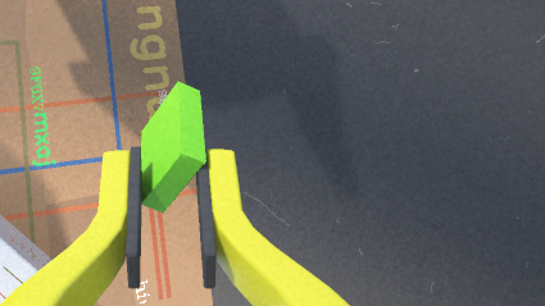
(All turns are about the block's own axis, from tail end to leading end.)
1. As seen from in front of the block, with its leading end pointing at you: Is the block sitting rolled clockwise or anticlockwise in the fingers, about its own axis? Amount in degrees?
30.4 degrees anticlockwise
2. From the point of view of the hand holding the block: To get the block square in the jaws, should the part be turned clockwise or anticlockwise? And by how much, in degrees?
30.4 degrees anticlockwise
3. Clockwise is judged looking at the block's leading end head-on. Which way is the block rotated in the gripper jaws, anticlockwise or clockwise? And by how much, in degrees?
30.4 degrees anticlockwise
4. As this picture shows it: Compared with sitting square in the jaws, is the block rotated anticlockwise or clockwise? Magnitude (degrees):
30.4 degrees clockwise
